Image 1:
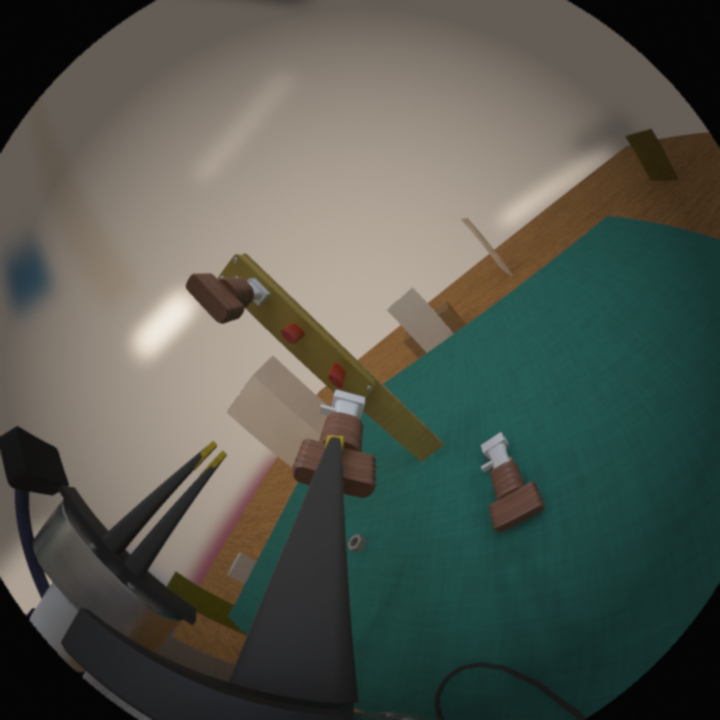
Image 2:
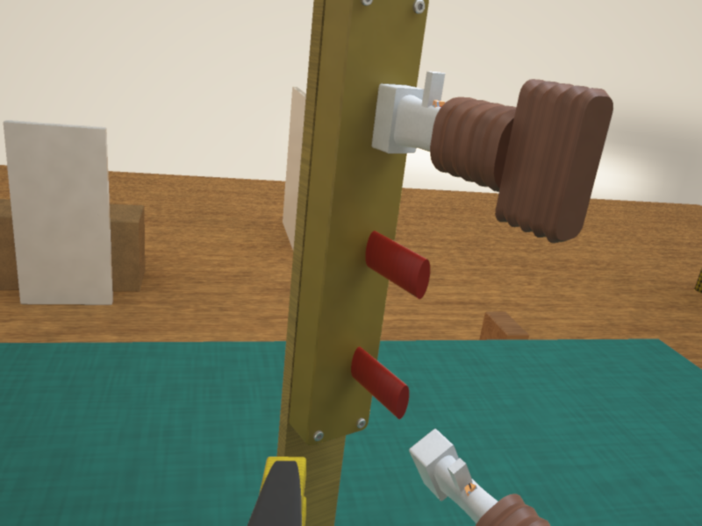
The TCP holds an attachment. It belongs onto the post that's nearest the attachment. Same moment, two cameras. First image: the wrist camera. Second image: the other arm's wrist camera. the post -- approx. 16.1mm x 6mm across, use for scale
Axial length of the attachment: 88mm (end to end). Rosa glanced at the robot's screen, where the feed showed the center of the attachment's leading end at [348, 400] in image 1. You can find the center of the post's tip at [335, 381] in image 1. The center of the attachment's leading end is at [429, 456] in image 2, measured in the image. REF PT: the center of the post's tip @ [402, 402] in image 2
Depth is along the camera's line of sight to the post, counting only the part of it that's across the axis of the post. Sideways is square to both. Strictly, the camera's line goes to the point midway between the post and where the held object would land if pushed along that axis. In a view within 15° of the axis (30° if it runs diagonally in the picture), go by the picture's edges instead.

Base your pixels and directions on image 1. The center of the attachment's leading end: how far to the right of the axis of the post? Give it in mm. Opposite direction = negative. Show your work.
Leading end at [348, 400], post at [335, 381]
Gap along the axis ≈ 17.6 mm
Pushed straight on, it lands at [349, 391]
Its miss has a component of 16.2 px to the right
Scale that way ≈ 1.21 px/mm
Offset = 16.2 / 1.21 = 13.4 mm
Answer: 13.4
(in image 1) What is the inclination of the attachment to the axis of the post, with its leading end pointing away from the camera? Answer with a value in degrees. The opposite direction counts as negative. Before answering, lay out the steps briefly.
Leading end at [348, 400]
30 mm back along its center line: [344, 421]
If it were straight, that would be at [345, 420]
The difference has a component of 1.3 px further from the camera
At about 1.28 px/mm, that's 1.3 / 1.28 = 1.0 mm
Its back end leans asin(1.0 / 30) = 2° that way, so its leading end points nearer to the camera
Answer: -2
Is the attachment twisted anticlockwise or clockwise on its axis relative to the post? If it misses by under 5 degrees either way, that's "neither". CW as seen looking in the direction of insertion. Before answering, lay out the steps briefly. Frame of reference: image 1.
Across its leading end, its midline runs from [333, 396] to [363, 404]
Matched to the post, that would run from [337, 390] to [359, 410]
So it's rolled about 30° anticlockwise
Answer: anticlockwise
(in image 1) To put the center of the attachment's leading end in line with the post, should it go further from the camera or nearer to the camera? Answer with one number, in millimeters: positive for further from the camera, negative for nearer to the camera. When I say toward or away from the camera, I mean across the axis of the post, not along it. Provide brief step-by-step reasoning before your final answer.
Image 1: leading end at [348, 400], post at [335, 381]
Image 2: leading end at [429, 456], post at [402, 402]
Let g be the gap along the axis, d the offset away from image 1's camera, and s the offset to the right in image 1
s ≈ 13.4 mm
In image 1 it looks 11.0 mm out along the axis: 0.39 g + 0.92 d - 0.07 s = 11.0
In image 2 it looks 21.0 mm out along the axis: 0.79 g - 0.16 d + 0.6 s = 21.0
Solving: g = 17.5 mm, d = 5.5 mm
Answer: -5.5
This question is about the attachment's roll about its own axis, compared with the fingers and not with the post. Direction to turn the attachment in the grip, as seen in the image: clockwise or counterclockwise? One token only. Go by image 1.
counterclockwise
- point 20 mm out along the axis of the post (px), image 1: [332, 391]
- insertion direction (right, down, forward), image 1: [0.02, -0.31, 0.95]
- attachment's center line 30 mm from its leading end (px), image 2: [481, 508]
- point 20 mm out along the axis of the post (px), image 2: [435, 430]
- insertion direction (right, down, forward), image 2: [-0.54, -0.36, 0.76]
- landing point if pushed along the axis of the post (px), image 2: [402, 430]
